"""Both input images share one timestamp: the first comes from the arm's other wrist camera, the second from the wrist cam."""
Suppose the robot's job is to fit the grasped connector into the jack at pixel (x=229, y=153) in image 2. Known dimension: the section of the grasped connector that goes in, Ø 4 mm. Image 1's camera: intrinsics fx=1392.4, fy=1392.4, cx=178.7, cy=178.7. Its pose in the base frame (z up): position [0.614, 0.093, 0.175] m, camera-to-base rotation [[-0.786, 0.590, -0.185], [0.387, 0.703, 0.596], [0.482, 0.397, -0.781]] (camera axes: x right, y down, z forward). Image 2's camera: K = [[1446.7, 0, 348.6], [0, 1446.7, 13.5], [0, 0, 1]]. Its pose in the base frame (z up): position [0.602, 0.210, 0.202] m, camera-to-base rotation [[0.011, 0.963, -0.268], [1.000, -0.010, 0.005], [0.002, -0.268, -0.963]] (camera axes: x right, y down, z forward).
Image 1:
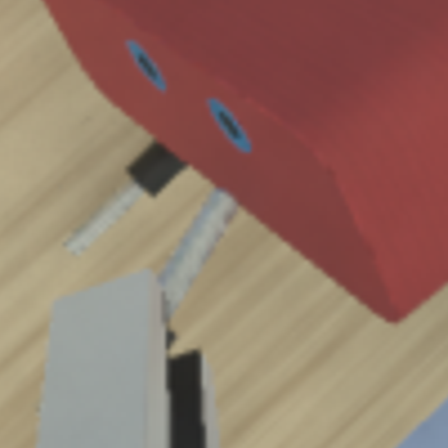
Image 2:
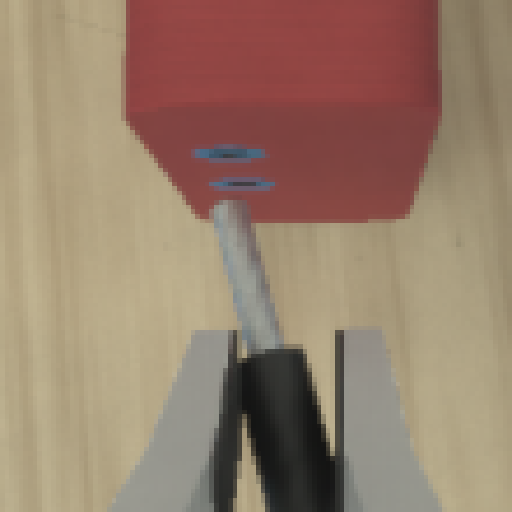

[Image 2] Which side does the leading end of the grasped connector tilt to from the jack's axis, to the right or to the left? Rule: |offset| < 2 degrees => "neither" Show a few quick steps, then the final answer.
Leading end at (228, 202)
30 mm back along its center line: (298, 477)
If it were straight, that would be at (224, 494)
The difference has a component of 71.7 px to the right
At about 9.96 px/mm, that's 71.7 / 9.96 = 7.2 mm
Its rear end leans asin(7.2 / 30) = 14° that way, so its leading end points to the left
Final answer: Left
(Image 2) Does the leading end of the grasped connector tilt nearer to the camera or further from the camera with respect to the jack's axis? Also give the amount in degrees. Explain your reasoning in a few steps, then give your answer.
If it were straight, the grasped connector would be seen about 82° from end-on
It's seen about 68° from end-on
Its rear end leans 82 - 68 = 14° nearer to the camera, so its leading end points further from the camera
Final answer: 14 degrees further
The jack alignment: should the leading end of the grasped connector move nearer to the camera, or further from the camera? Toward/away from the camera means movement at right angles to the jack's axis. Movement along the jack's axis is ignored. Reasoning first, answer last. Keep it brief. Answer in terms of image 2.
Image 2: leading end at (228, 202), jack at (229, 153)
Image 1: leading end at (228, 194), jack at (229, 125)
Let g be the gap along the axis, d the offset away from image 2's camera, and s the offset to the right in image 2
s ≈ -0.1 mm
In image 2 it looks 5.3 mm out along the axis: 0.98 g + 0.17 d = 5.3
In image 1 it looks 6.6 mm across the axis (down is positive): -0.66 d + 0.75 s = 6.6
Solving: g = 7.2 mm, d = -10.1 mm
Final answer: Further
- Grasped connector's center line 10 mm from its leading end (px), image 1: (185, 263)
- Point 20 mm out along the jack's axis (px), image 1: (105, 218)
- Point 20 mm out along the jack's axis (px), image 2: (227, 329)
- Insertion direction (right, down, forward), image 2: [-0.01, -0.96, 0.27]
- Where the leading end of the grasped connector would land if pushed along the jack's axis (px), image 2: (228, 137)
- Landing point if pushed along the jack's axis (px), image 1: (273, 159)
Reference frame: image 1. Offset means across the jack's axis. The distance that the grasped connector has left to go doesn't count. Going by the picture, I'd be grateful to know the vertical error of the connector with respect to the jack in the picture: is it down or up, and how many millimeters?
Down, 6.8 mm
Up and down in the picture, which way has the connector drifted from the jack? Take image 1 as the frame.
Down
